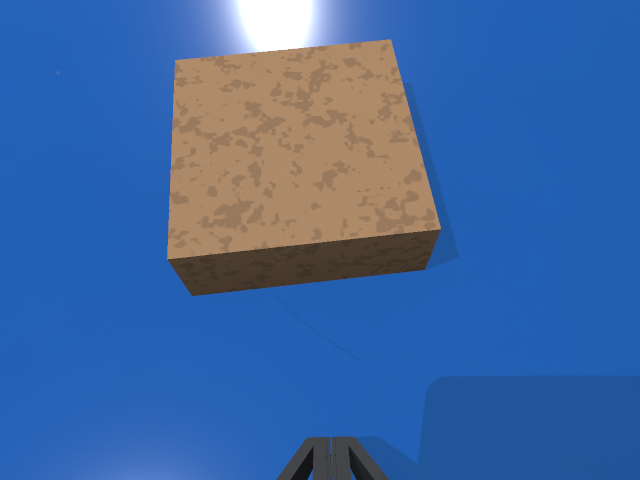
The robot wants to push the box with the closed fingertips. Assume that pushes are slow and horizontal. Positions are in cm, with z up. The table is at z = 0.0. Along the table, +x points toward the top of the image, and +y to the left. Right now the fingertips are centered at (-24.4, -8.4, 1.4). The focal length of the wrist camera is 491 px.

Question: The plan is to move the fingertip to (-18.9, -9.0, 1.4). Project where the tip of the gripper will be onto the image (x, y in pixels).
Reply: (351, 220)

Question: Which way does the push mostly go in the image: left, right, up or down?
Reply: up

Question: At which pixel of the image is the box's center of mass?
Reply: (296, 161)

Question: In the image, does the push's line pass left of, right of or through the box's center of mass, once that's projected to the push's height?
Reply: Right of it

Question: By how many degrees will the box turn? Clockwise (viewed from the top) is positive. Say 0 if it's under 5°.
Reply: -7

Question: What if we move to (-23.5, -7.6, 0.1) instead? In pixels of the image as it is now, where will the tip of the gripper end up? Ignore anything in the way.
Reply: (296, 410)

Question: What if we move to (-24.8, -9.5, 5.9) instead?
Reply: (415, 442)
